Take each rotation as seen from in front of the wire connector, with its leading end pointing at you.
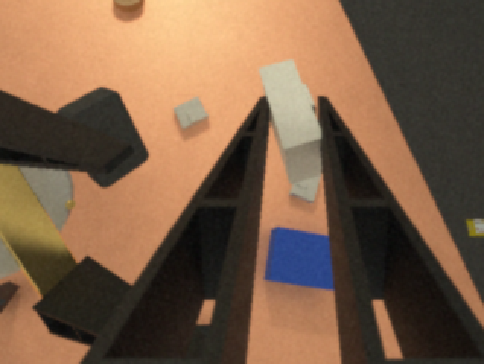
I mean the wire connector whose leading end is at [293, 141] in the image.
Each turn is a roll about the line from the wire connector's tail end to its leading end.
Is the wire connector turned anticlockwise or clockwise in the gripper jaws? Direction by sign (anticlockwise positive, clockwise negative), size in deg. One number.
-17

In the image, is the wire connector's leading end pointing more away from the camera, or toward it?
away

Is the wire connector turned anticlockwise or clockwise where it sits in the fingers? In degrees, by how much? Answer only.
17° clockwise
